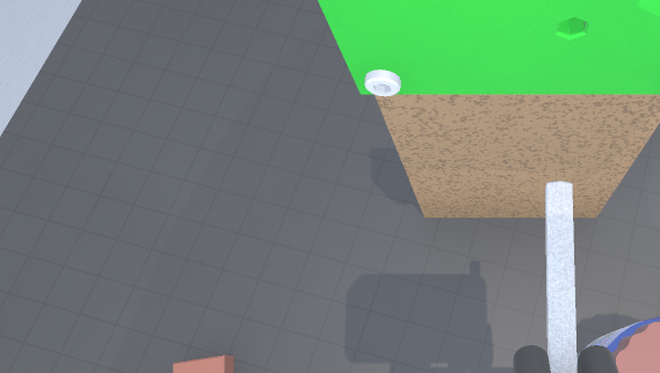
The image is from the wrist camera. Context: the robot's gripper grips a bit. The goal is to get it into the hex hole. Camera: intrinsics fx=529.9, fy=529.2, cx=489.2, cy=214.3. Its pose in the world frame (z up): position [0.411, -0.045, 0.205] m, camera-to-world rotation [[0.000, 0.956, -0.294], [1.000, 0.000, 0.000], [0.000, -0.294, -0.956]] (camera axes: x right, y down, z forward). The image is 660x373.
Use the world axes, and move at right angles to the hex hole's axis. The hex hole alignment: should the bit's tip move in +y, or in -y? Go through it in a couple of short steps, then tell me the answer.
Move right ≈ 3.1 mm, along [0.00, 0.99, 0.16]
Move away from the camera ≈ 0.8 mm, along [0.00, 0.16, -0.99]
y: 3.1 × 0.99 + 0.8 × 0.16 = 3.2 mm
=> +y
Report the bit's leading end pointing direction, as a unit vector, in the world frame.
[-1.00, 0.01, 0.06]
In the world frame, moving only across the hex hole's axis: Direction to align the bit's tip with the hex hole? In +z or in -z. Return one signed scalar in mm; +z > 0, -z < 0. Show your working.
Move right ≈ 3.1 mm, along [0.00, 0.99, 0.16]
Move away from the camera ≈ 0.8 mm, along [0.00, 0.16, -0.99]
z: 3.1 × 0.16 + 0.8 × -0.99 = -0.3 mm
=> -0.3
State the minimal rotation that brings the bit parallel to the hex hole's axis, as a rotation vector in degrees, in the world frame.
[0, -4, 1]
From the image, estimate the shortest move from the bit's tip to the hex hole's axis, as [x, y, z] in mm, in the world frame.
[0.0, 3.2, -0.3]
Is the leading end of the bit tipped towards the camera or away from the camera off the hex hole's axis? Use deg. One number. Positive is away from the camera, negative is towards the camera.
-3
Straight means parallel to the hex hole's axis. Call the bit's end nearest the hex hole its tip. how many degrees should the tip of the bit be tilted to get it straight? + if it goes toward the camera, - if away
-3°
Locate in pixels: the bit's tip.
(558, 184)
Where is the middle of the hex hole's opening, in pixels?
(572, 28)
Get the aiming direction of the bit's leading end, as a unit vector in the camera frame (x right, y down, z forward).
[0.01, -0.97, 0.23]
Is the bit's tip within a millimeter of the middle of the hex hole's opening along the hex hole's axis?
No
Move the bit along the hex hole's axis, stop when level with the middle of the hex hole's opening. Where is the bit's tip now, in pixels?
(552, 27)
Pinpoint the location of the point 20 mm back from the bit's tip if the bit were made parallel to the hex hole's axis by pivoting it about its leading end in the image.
(564, 324)
